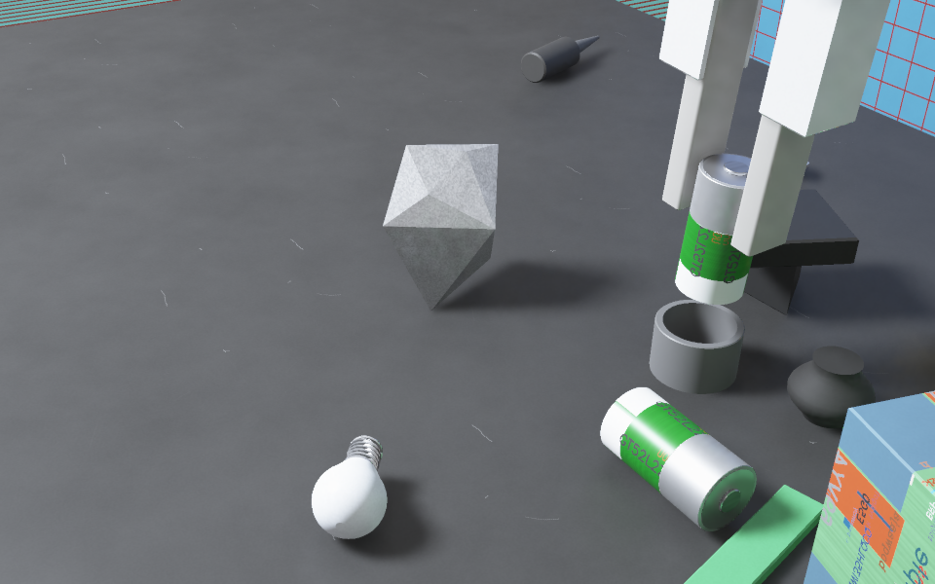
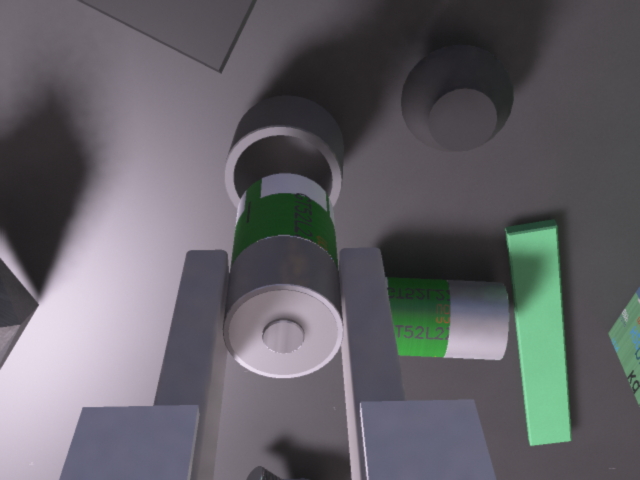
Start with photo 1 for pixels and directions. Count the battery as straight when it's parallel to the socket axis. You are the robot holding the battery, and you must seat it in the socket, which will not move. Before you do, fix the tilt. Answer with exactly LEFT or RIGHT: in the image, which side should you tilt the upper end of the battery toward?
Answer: LEFT
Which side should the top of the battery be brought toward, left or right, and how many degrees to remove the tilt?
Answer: Left, 3°
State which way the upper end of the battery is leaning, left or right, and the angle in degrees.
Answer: Right, 3 degrees
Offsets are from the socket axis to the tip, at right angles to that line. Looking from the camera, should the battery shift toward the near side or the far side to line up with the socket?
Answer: Far side
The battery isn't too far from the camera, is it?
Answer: No, it isn't.
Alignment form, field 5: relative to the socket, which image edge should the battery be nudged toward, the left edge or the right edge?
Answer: Left edge
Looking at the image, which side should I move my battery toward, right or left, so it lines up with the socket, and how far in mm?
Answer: Left, 1.3 mm
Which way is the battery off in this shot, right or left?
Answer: It's off to the right.
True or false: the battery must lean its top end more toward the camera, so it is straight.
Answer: False
